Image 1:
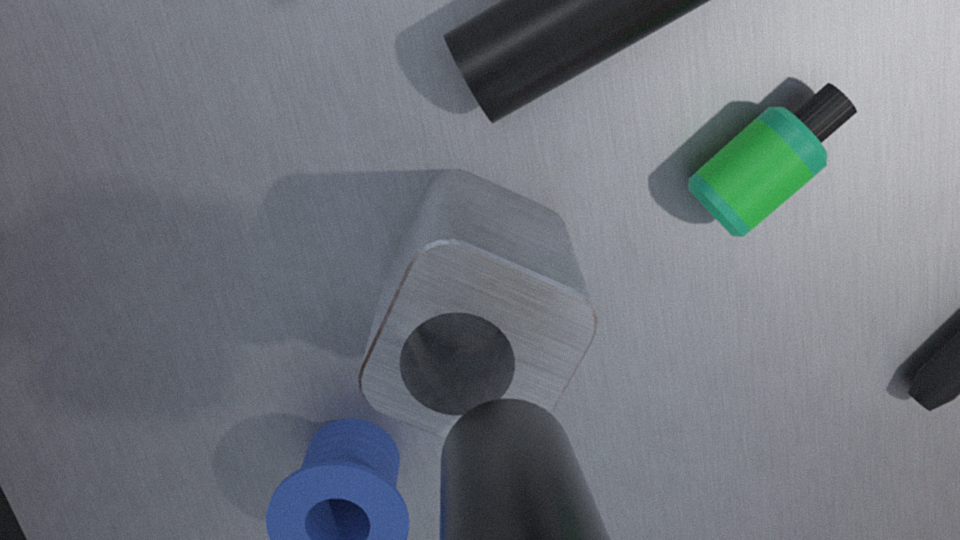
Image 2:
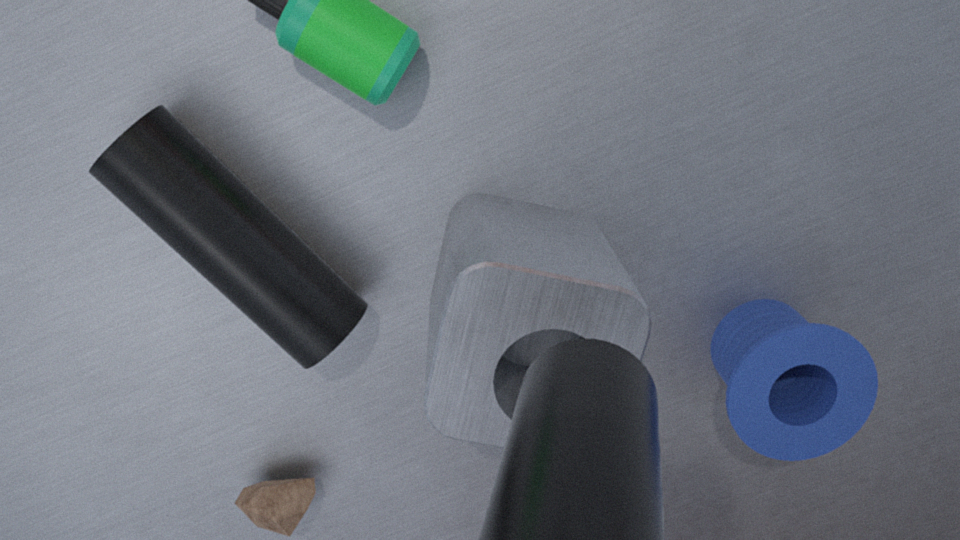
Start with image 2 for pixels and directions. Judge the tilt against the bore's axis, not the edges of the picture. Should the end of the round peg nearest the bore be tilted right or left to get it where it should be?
left
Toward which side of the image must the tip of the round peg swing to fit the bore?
Left
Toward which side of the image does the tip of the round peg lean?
Right
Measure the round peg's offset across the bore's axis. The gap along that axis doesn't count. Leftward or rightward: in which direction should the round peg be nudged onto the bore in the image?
Leftward
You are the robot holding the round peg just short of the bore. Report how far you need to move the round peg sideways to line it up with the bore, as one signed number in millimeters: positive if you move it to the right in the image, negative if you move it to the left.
-6.1 mm
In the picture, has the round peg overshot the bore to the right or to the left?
It has overshot to the right.
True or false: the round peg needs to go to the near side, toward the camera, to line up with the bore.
False
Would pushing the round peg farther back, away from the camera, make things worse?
No
